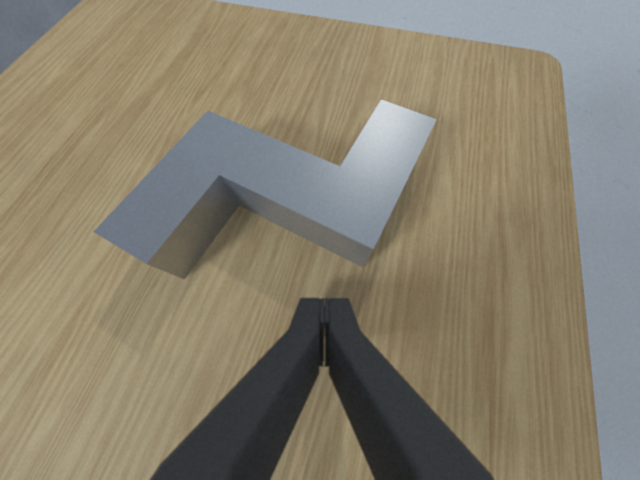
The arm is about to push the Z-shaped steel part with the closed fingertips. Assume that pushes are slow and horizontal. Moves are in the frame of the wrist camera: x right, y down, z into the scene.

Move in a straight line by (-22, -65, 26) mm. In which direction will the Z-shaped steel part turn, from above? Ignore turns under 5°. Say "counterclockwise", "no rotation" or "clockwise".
counterclockwise

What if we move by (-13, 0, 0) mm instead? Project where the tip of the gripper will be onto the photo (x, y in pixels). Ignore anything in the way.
(293, 318)
